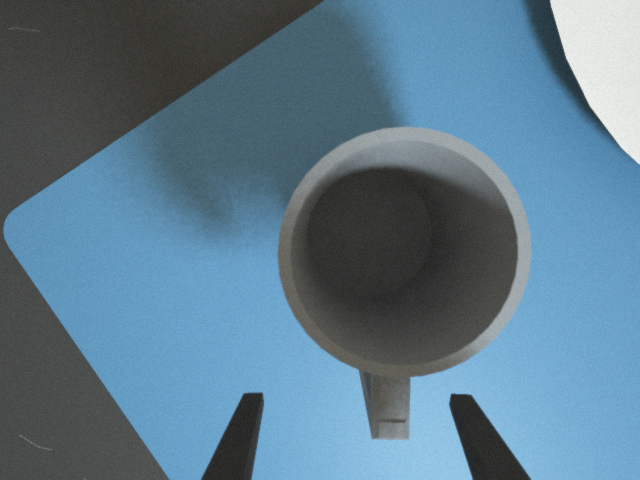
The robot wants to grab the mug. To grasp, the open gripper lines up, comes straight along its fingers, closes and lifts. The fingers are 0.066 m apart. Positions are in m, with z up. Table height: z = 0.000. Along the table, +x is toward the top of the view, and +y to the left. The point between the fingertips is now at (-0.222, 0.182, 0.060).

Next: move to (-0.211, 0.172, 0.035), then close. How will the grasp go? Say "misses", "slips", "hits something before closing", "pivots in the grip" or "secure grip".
secure grip
